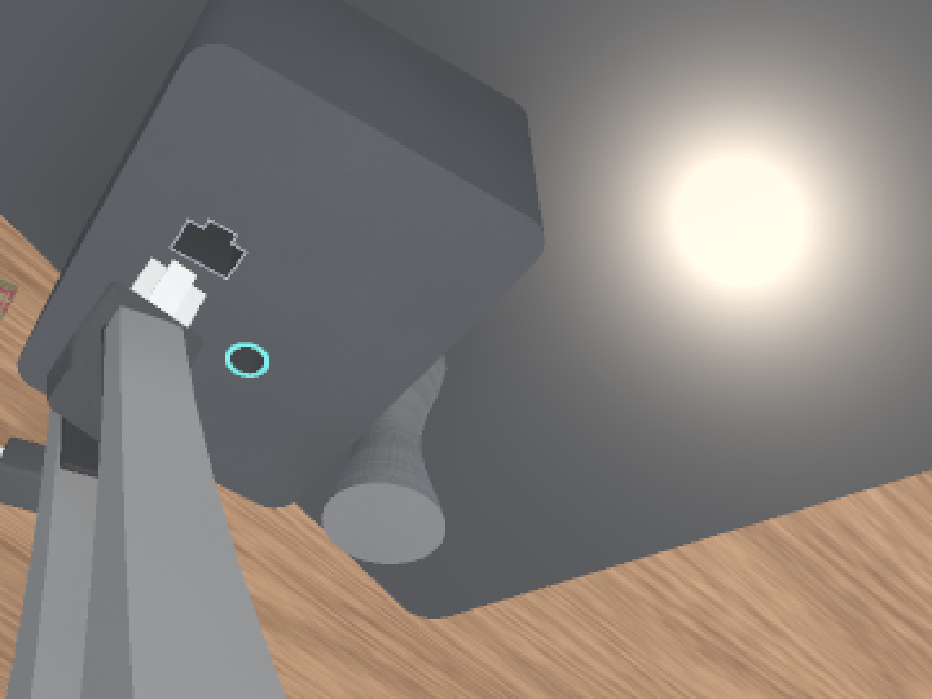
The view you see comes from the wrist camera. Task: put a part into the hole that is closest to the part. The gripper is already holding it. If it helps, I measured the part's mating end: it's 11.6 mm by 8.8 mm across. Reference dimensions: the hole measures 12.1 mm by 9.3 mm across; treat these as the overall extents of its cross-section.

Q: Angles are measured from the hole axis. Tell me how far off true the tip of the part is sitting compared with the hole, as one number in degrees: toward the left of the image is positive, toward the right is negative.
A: -8°

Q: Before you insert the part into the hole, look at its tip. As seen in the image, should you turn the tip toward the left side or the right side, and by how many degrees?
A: The left side, 8 degrees

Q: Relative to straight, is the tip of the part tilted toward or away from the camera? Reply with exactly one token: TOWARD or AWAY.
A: AWAY

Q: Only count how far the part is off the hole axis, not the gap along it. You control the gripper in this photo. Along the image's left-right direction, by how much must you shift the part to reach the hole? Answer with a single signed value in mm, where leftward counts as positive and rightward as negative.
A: -4 mm

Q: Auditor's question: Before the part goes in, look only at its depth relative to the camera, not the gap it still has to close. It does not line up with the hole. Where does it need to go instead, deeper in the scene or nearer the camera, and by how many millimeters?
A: Deeper in the scene, 1 mm

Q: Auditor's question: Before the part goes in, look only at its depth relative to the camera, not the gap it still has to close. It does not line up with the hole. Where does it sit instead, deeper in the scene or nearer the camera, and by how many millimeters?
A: Nearer the camera, 1 mm

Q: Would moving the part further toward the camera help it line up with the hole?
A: No
